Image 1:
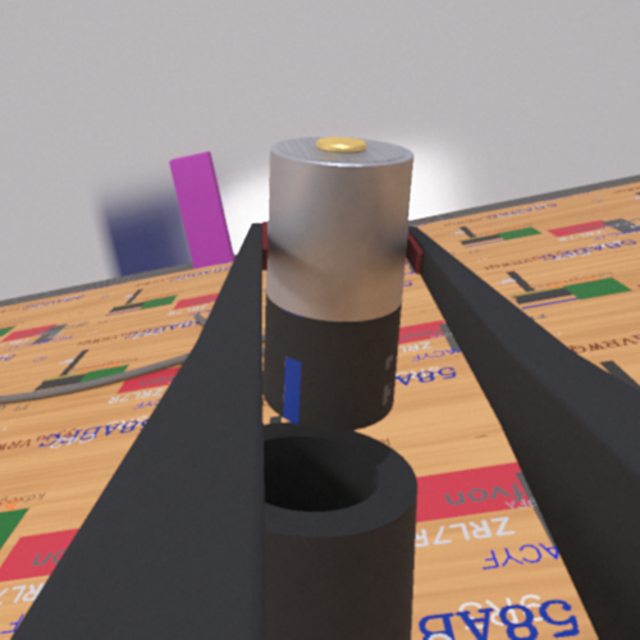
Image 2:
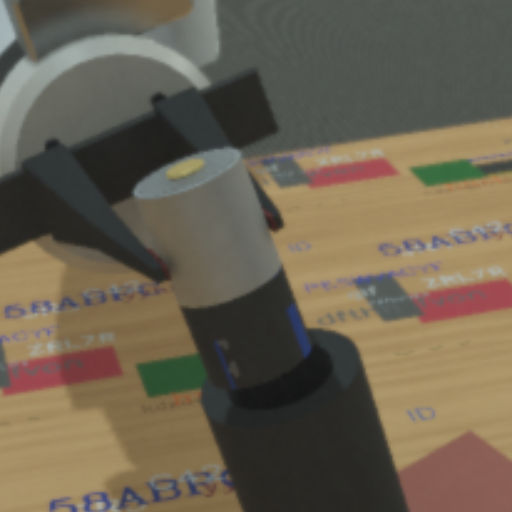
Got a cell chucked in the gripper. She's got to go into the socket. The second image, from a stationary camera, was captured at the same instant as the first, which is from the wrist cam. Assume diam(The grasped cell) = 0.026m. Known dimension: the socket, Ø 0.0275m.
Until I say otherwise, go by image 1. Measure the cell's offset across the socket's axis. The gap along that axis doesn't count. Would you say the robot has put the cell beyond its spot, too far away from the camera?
Yes

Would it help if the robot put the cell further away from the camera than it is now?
No

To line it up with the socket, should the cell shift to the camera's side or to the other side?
the camera's side

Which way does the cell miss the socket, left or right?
right

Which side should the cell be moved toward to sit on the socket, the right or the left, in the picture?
left

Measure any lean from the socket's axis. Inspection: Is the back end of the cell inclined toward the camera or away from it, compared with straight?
The back end is inclined 9° toward the camera.

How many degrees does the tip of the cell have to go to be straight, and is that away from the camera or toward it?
9°, toward the camera

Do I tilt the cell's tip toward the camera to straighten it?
Yes.
